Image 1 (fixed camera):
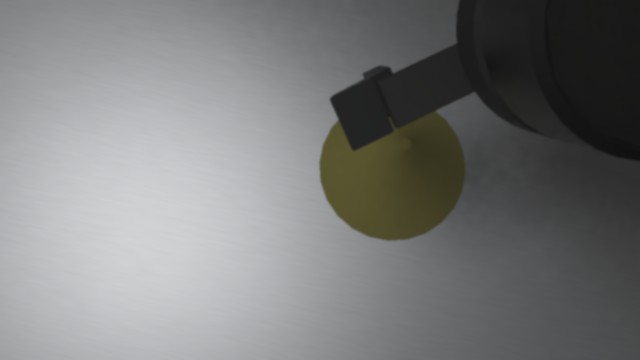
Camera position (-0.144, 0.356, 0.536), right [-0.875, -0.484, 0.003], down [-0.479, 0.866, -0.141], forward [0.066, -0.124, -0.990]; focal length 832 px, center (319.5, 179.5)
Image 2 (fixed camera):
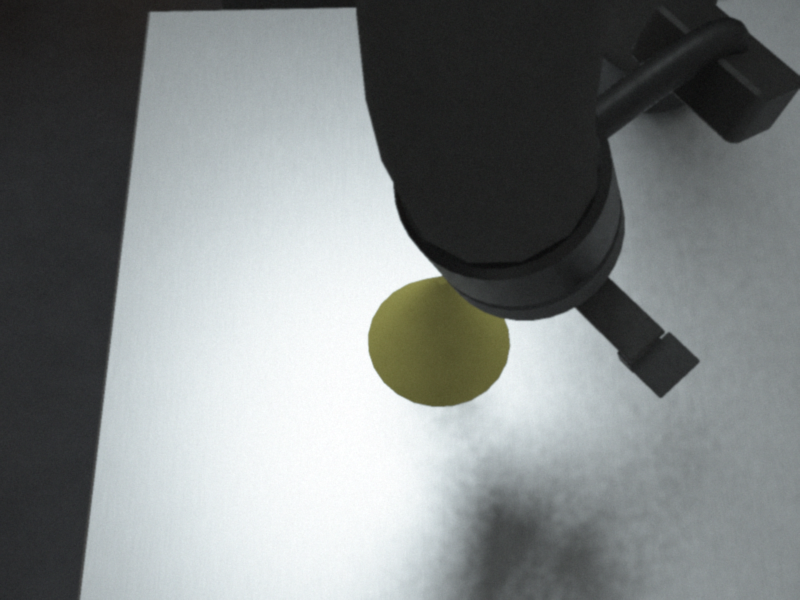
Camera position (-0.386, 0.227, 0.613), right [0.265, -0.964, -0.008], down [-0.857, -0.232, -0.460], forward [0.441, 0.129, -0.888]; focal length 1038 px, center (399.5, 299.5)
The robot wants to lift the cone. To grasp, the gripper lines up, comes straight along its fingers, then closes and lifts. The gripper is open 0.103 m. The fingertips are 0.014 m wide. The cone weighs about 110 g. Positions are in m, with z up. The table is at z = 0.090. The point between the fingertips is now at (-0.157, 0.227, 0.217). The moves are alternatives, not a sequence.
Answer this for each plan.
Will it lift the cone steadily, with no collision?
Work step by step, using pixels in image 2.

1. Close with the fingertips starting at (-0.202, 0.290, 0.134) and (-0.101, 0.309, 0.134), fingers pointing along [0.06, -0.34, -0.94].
Open fingertips: (384, 395) and (401, 218)
Their height above the table: 0.044 m
Way in: clear.
Between the pads: nothing. They close 0.004 m short of it.
Answer: No

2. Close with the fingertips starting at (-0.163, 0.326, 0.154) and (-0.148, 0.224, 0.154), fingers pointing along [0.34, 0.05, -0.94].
Open fingertips: (334, 292) and (541, 313)
Their height above the table: 0.064 m
Way in: clear.
The fingers overlap it by 0.001 m from their tips.
They only catch its edge, so the first finger pushes it aside.
Answer: No
